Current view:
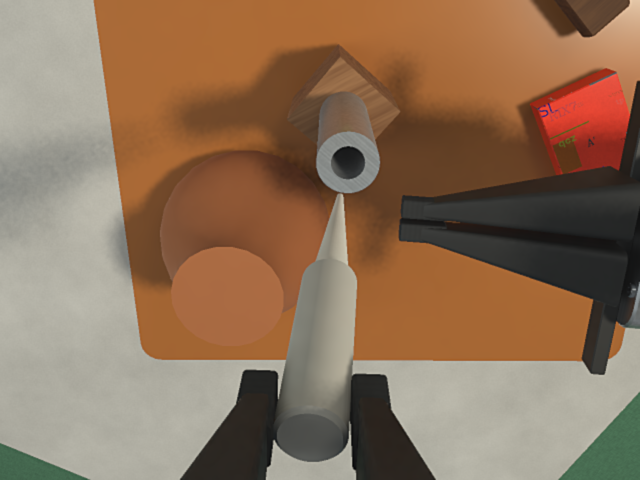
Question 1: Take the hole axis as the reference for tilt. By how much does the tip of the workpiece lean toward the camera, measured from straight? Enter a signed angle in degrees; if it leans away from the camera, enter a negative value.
5°
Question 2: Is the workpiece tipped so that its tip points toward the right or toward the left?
Its tip points toward the right.
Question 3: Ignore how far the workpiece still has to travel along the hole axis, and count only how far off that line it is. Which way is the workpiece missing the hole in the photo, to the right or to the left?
It's missing it to the left.
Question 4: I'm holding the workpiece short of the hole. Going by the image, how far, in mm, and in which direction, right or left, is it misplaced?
4 mm, left
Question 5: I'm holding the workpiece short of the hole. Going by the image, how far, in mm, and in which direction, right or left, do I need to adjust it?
4 mm, right
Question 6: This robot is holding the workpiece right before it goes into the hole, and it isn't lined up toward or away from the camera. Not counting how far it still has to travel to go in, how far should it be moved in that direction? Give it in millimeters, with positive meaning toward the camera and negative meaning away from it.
+5 mm
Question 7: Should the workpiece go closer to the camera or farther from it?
Closer
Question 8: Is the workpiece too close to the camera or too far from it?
Too far
